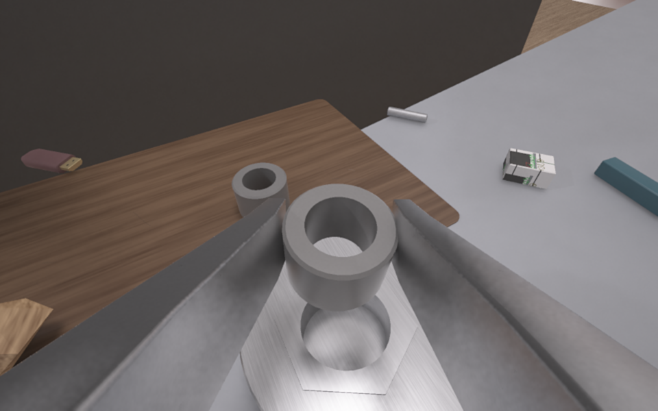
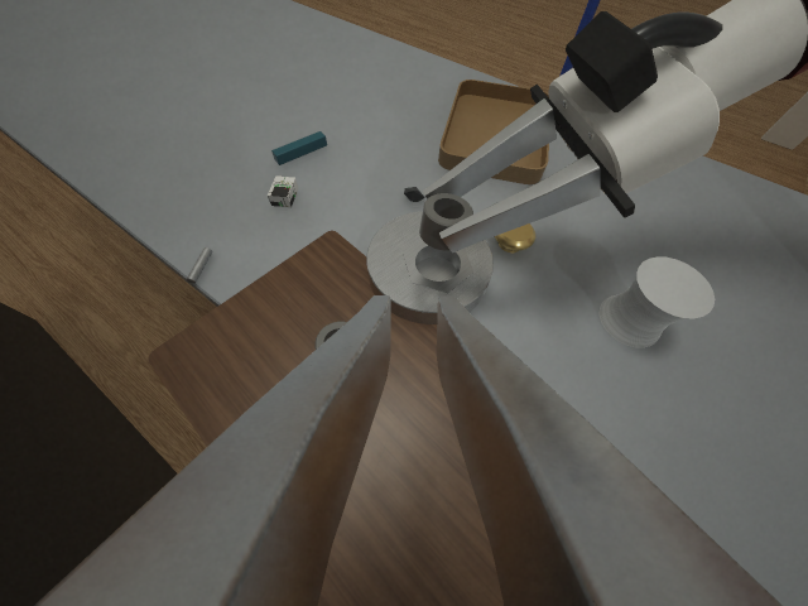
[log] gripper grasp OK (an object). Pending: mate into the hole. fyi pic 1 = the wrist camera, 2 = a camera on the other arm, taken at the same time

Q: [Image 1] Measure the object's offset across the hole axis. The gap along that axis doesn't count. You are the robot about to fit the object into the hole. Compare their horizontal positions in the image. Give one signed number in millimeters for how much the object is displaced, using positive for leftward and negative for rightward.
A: +4.7 mm

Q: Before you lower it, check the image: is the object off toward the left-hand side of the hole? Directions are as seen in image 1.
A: Yes

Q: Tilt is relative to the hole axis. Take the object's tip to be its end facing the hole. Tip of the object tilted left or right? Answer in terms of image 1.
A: Left

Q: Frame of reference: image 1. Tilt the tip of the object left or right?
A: Right

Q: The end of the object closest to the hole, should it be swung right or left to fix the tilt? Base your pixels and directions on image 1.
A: It should be swung right.

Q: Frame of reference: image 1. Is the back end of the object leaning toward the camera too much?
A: Yes

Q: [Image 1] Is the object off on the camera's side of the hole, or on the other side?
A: the other side
